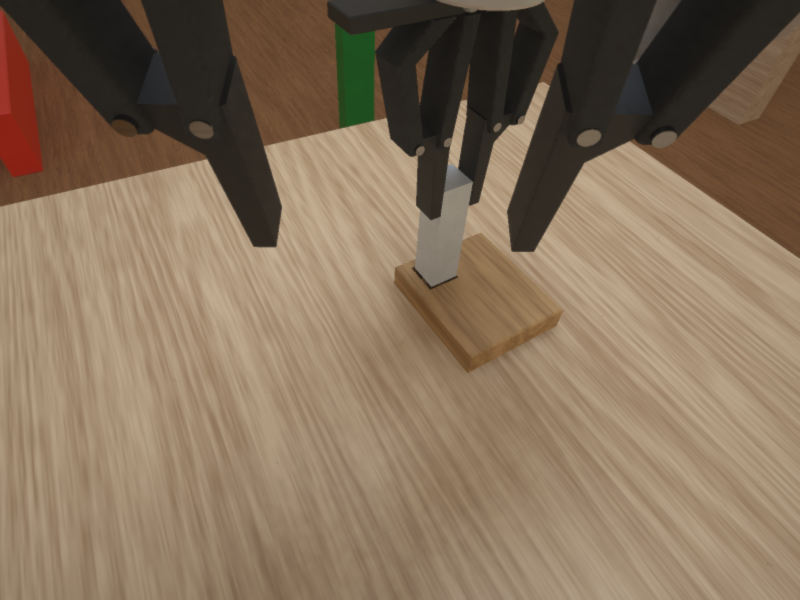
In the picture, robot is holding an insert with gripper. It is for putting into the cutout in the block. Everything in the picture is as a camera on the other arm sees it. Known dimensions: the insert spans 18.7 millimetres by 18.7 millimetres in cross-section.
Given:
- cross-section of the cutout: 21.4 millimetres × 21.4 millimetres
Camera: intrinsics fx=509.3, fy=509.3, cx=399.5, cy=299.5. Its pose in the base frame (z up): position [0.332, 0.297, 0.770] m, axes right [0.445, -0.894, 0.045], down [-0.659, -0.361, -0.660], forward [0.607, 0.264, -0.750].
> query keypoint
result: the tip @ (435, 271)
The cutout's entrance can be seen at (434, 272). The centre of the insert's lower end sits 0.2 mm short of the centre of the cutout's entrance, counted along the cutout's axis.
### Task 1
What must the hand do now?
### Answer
It's lined up and straight, so slide it straight in.
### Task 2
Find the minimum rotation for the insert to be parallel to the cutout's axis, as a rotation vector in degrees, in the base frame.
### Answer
[0, 0, 0]
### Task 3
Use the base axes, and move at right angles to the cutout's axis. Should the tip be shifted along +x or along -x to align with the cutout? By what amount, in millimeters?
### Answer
-x, 0.5 mm
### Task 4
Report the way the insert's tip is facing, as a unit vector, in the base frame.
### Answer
[0.01, 0.00, -1.00]
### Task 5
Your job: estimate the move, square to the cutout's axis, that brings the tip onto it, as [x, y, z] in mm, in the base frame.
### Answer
[-0.5, 0.3, 0.0]
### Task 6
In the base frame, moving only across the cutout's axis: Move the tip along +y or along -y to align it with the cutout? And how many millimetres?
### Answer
+y, 0.3 mm
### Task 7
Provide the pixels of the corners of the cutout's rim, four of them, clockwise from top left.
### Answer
(411, 267), (439, 256), (458, 277), (430, 289)
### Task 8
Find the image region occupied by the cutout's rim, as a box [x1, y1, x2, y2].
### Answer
[411, 256, 458, 289]
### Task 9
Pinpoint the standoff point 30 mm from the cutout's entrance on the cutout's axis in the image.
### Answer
(439, 236)
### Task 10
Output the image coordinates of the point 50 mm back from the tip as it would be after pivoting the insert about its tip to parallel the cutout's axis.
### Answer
(444, 208)
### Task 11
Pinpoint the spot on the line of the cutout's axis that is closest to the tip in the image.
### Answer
(434, 272)
